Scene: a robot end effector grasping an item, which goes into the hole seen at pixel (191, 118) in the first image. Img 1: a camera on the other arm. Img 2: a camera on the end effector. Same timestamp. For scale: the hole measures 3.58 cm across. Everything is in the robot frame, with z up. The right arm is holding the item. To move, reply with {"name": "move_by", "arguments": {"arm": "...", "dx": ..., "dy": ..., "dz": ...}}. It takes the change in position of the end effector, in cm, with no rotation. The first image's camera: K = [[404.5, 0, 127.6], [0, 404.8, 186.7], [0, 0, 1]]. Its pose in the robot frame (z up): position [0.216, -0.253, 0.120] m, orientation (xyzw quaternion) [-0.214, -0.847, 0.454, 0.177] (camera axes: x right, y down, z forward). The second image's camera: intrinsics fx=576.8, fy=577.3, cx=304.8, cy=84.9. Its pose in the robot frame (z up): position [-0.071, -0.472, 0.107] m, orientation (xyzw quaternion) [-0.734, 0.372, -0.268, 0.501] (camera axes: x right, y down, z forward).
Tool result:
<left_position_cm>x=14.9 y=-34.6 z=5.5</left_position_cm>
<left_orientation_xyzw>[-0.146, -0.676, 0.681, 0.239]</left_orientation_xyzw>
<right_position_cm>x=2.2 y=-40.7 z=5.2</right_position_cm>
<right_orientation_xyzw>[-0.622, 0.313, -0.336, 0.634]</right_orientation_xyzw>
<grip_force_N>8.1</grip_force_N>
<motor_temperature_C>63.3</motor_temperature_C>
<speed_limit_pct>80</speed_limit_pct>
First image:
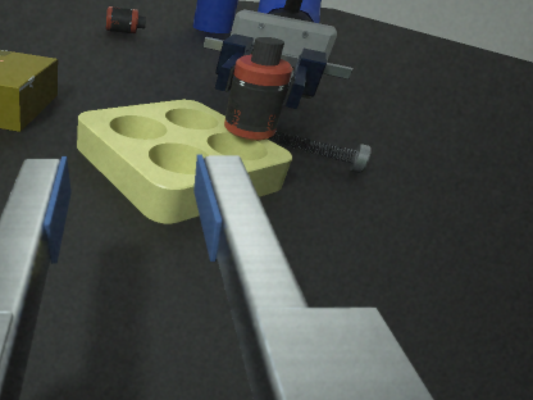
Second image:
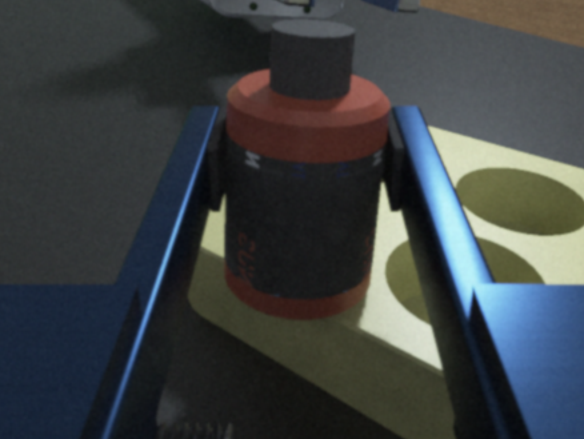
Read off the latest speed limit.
80%
